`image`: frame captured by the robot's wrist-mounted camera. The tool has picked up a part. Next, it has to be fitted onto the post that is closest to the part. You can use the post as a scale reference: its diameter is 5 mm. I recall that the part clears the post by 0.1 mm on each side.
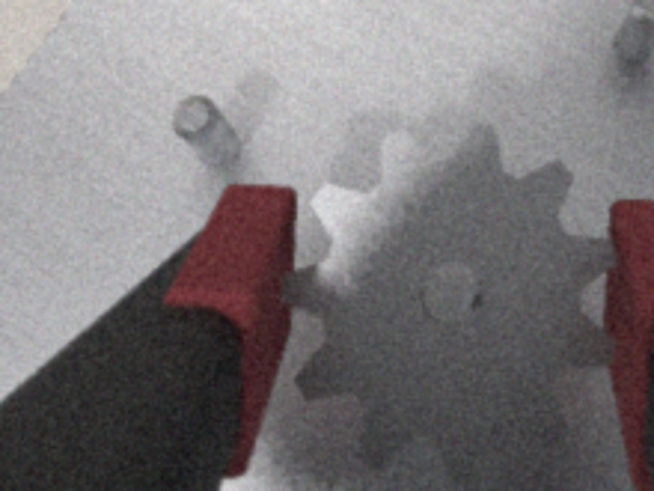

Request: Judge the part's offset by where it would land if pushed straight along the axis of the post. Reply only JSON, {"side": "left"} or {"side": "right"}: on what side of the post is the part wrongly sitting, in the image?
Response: {"side": "left"}
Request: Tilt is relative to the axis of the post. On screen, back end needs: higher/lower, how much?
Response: Higher, 6°
